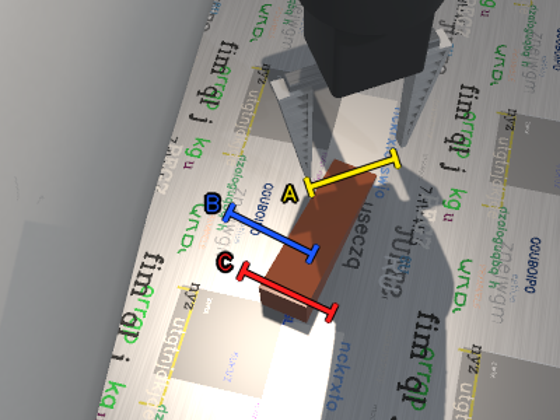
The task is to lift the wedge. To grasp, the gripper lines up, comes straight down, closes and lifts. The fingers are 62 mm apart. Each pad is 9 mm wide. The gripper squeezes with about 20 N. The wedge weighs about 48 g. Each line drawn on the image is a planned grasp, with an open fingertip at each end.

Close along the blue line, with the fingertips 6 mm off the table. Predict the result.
A finger hits the wedge on the way in.
